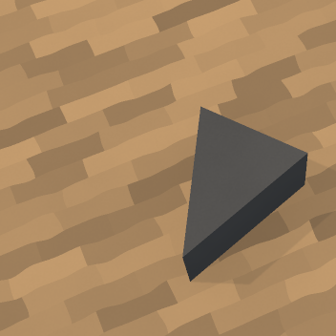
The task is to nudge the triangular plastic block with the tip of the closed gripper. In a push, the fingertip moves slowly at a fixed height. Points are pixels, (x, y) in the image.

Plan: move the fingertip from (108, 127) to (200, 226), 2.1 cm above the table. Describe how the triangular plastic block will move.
It slides, and turns counterclockwise by about 35° (seen from above).
